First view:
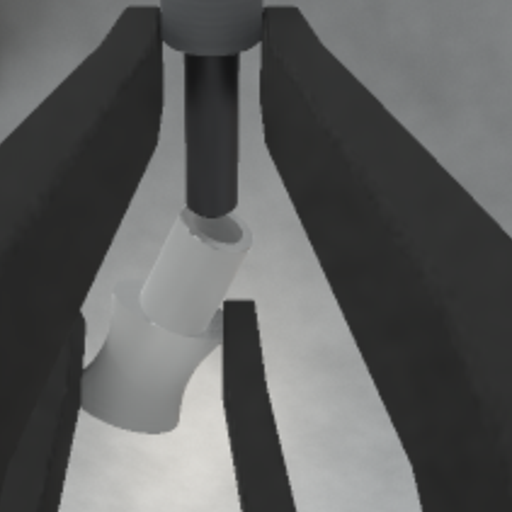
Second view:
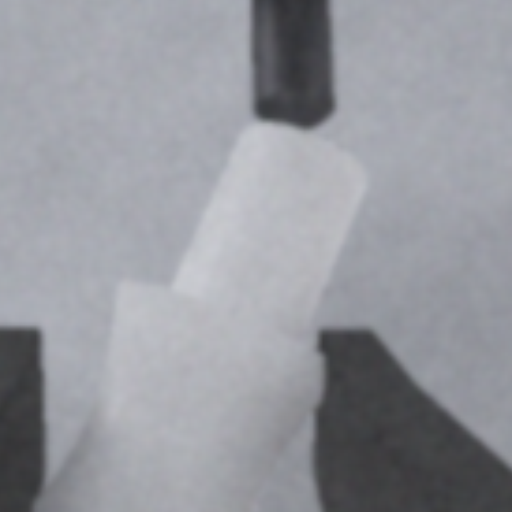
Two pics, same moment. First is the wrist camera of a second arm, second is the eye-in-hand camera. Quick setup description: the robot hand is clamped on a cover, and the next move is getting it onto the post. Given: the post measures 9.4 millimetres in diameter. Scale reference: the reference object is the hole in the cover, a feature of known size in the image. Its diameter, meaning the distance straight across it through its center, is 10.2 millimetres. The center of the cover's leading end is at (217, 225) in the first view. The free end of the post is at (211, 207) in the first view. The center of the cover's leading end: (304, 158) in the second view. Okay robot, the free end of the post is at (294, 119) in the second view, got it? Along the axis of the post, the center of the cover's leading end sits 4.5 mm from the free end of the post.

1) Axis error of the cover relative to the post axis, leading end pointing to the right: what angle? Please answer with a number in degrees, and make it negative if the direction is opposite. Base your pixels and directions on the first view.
22.9
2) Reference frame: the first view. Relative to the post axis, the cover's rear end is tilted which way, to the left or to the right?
left
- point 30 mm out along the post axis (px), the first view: (212, 333)
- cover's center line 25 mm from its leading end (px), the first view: (168, 320)
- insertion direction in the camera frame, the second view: [0.00, -0.97, 0.23]
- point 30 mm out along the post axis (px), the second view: (300, 377)
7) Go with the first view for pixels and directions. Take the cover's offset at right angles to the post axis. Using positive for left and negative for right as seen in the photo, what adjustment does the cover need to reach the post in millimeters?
+1 mm
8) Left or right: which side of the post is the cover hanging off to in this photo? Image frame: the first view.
right
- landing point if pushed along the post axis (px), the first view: (217, 205)
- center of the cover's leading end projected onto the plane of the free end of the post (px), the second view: (303, 122)
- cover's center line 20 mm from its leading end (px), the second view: (235, 315)
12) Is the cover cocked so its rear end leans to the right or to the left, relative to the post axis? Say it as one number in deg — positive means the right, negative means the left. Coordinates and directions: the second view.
-22.9
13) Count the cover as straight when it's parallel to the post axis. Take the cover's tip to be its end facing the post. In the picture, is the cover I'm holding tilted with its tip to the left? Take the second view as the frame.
No
